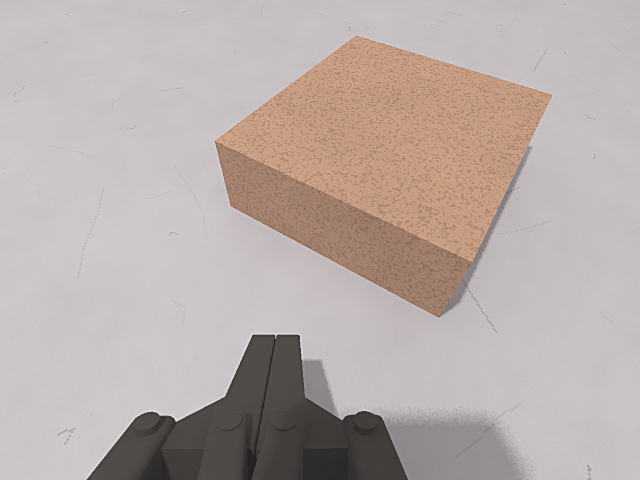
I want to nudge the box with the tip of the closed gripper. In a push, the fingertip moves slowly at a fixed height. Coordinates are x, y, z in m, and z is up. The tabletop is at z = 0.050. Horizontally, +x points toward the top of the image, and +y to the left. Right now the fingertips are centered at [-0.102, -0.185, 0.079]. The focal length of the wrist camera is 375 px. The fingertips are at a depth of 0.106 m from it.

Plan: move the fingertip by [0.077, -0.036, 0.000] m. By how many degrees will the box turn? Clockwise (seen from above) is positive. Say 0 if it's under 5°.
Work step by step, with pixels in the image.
The push goes from [276, 351] to [377, 171].
In the image, it goes mostly up.
The center of mass is at [390, 151]. Projected to the push's height, it's at [393, 134].
The push's line passes through the center of mass.
Pushing up, through the center of mass, slides it with almost no turn.
Answer: 0

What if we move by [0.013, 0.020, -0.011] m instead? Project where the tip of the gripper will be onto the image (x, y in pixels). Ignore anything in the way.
[220, 324]

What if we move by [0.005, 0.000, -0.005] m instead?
[278, 343]

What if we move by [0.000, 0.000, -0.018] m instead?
[280, 372]

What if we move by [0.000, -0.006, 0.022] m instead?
[294, 316]
